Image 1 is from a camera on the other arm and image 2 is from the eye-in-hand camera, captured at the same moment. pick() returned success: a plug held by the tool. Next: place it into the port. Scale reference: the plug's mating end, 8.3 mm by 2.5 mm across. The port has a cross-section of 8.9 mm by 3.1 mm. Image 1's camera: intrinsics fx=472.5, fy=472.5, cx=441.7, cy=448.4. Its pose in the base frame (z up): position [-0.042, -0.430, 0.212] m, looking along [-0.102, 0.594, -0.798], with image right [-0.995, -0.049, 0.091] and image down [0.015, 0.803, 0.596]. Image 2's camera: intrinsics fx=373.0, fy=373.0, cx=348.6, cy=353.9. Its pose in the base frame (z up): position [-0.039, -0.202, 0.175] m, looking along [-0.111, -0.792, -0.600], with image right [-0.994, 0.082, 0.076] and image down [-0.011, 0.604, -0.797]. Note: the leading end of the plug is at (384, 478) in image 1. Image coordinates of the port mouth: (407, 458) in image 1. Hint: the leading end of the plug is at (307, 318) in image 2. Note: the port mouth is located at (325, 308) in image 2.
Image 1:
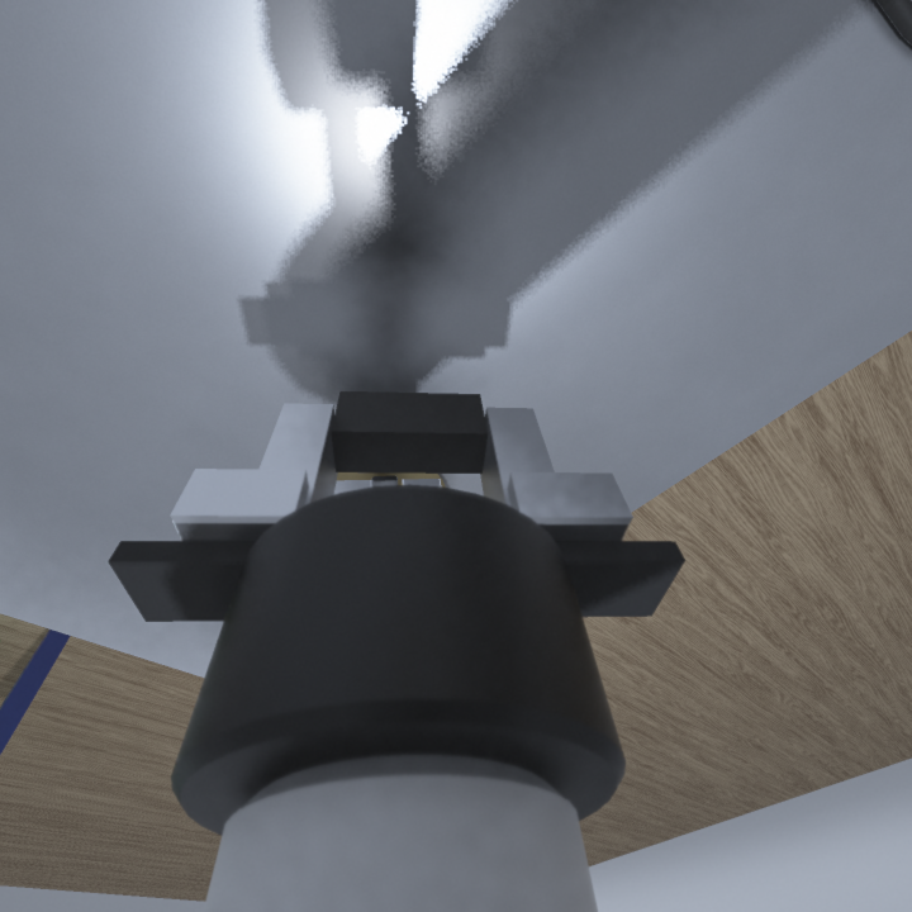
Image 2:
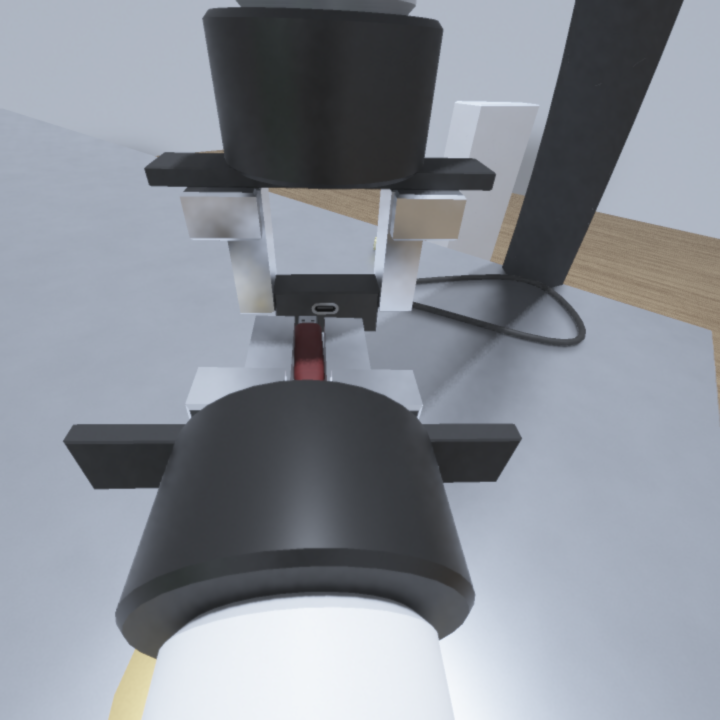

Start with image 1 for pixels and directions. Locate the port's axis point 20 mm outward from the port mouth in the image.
(406, 503)

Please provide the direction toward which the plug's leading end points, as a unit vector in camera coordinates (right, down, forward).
[0.03, -0.75, -0.66]

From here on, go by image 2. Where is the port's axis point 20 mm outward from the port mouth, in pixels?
(326, 337)

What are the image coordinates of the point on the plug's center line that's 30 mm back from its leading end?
(309, 370)

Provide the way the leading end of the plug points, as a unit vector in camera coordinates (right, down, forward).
[-0.10, -0.67, 0.73]

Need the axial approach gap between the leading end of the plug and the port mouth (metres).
0.008 m

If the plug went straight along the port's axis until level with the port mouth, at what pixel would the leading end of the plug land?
(307, 307)

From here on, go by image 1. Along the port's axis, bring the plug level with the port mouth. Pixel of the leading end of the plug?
(383, 459)

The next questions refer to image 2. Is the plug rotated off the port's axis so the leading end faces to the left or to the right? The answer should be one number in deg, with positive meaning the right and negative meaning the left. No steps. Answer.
-1

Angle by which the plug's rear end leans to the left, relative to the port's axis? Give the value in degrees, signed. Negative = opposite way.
-1

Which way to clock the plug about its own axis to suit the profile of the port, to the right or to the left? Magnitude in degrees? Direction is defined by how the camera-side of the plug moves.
left, 3 degrees

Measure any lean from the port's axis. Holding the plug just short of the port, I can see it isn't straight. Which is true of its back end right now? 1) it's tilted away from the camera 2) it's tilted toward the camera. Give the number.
1

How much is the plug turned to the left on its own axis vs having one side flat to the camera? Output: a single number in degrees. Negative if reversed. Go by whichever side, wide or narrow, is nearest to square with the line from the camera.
-2

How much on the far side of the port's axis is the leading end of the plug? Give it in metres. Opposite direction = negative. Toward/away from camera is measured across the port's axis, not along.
-0.001

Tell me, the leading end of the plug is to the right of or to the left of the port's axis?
left

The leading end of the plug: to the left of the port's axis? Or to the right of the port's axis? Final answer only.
left
